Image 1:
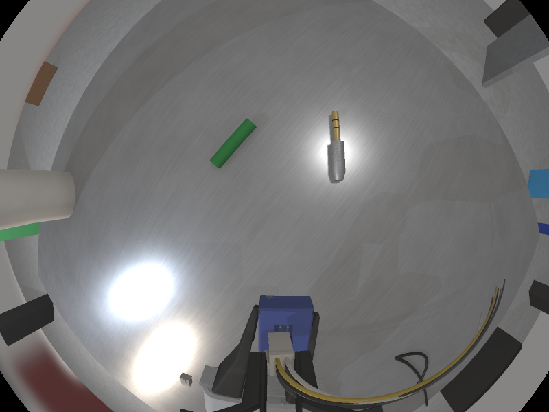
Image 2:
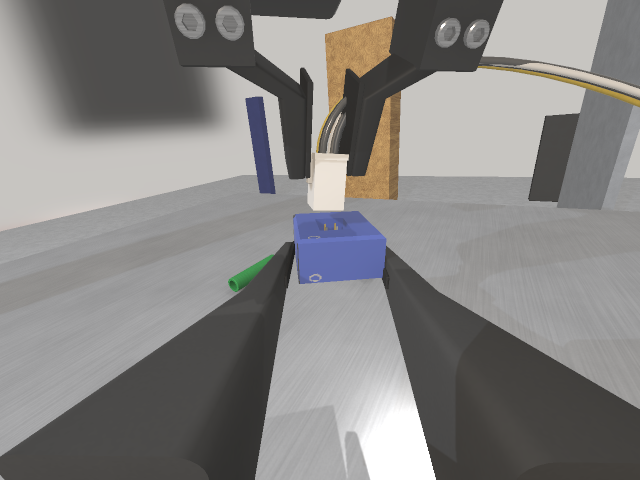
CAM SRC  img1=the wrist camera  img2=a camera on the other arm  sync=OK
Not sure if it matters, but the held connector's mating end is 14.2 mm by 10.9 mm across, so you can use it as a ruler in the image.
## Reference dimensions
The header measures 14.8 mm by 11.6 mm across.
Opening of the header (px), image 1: (283, 334)
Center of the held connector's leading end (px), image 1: (278, 341)
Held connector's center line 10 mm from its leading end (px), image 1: (280, 353)
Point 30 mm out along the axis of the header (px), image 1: (286, 373)
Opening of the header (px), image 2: (332, 223)
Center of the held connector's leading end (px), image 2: (324, 207)
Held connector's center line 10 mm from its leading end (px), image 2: (325, 180)
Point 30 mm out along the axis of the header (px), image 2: (332, 140)
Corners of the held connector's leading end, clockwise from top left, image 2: (307, 203), (334, 204), (343, 211), (313, 211)
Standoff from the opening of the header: 6.5 mm
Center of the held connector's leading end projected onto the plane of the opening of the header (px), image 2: (324, 223)
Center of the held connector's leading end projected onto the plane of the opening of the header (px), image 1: (278, 334)

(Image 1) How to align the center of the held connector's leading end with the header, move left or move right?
Right

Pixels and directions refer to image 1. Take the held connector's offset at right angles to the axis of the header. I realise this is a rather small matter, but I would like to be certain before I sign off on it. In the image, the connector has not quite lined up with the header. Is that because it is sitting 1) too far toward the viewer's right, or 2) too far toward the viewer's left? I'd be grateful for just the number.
2

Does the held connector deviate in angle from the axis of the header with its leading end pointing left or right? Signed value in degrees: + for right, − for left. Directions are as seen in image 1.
-4
